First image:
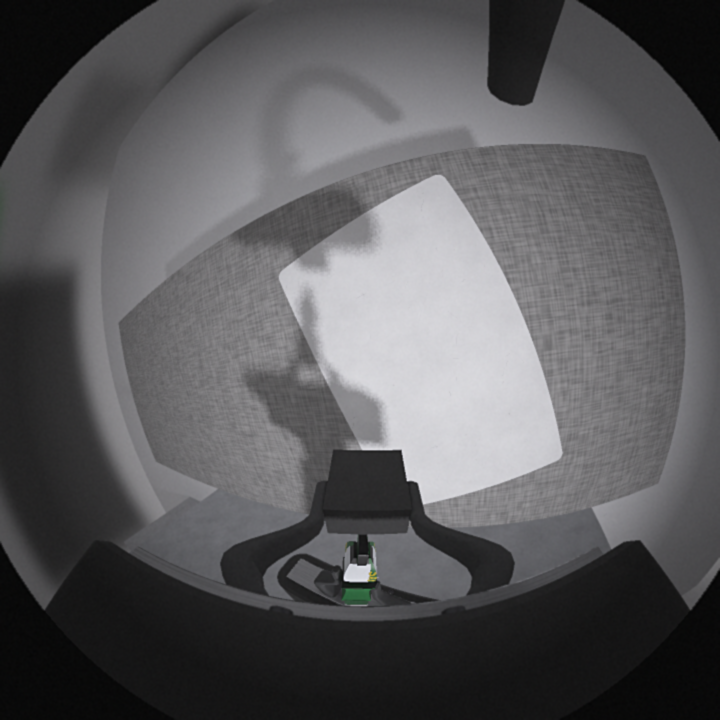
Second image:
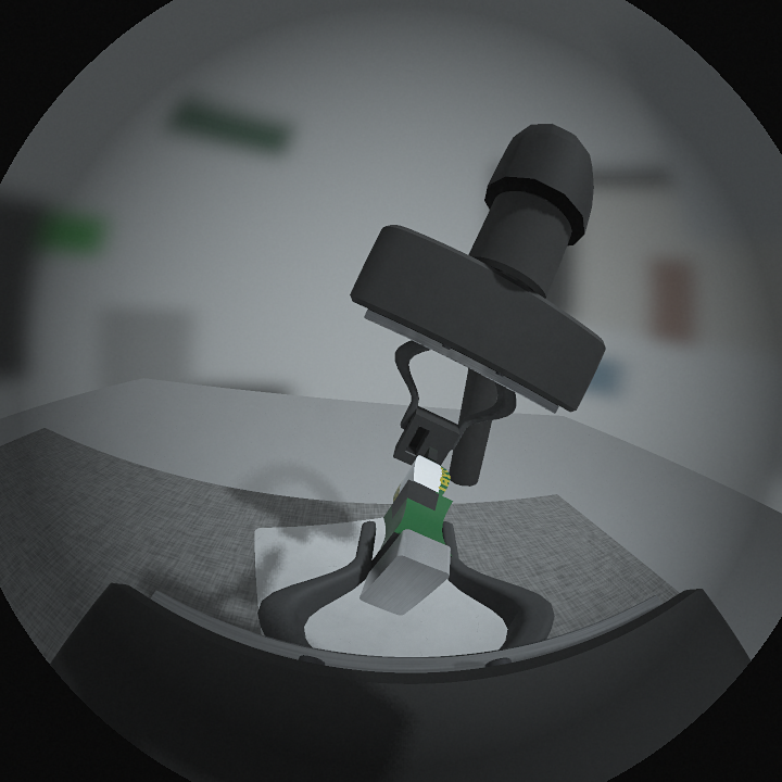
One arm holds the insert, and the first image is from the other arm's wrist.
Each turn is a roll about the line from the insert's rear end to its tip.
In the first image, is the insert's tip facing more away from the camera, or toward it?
toward
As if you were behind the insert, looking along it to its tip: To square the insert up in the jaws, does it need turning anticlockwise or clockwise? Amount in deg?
anticlockwise, 27°
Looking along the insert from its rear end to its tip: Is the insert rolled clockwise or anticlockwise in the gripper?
clockwise
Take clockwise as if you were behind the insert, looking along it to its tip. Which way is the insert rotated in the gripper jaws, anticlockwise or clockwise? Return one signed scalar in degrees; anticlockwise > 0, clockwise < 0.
-27
